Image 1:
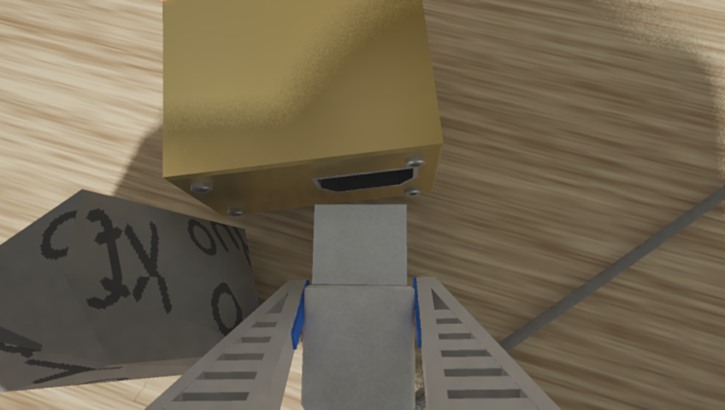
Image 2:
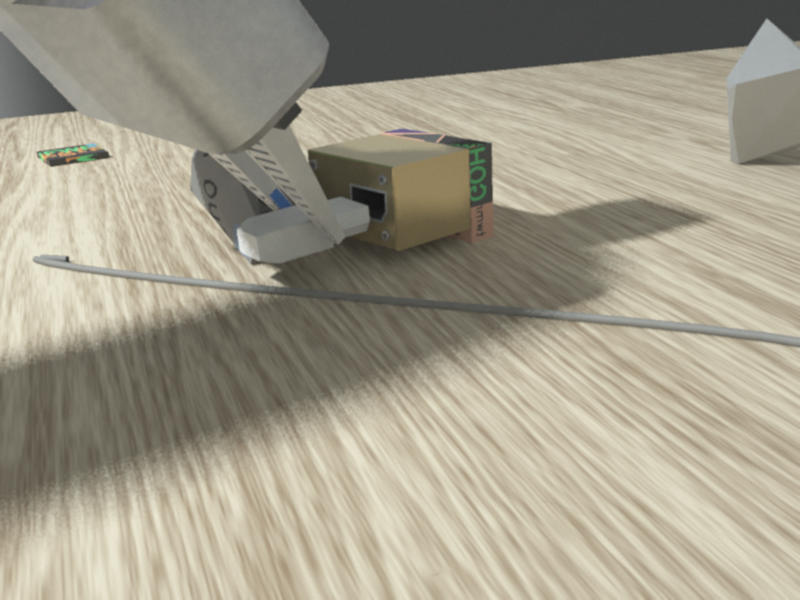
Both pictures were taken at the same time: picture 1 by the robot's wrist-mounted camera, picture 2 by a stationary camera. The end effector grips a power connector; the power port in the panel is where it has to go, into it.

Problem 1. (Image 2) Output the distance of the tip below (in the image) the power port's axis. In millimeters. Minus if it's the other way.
3
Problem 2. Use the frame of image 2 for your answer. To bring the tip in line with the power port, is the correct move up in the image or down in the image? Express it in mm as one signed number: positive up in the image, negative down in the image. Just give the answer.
3
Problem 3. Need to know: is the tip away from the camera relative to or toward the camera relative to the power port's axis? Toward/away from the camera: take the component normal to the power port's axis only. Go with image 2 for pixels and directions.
away
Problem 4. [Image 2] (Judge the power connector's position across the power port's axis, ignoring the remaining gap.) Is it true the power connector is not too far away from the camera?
No
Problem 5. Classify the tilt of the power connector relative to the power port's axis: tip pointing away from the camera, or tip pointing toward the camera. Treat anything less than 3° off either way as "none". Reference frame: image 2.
toward
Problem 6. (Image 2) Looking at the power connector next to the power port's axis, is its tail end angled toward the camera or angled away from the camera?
away
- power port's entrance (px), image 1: [366, 181]
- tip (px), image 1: [362, 208]
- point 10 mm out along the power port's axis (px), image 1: [371, 224]
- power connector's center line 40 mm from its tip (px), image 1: [359, 393]
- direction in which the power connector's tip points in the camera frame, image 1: [0.01, -0.98, 0.19]
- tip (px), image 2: [356, 214]
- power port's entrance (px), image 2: [368, 203]
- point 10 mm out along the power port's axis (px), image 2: [348, 208]
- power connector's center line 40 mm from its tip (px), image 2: [265, 239]
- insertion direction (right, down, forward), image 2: [0.75, -0.26, 0.61]
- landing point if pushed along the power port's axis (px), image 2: [366, 211]
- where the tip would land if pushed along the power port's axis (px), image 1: [359, 186]
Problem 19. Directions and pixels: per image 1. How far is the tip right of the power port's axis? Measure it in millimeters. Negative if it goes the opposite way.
-2
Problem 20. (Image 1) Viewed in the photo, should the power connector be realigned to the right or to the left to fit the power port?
Right
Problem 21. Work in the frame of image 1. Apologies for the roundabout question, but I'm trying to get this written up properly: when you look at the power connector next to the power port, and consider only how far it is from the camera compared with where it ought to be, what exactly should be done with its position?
Move it closer to the camera
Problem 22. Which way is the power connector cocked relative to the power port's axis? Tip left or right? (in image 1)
right
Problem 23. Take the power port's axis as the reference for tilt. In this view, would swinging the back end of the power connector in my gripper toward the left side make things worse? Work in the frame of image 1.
Yes
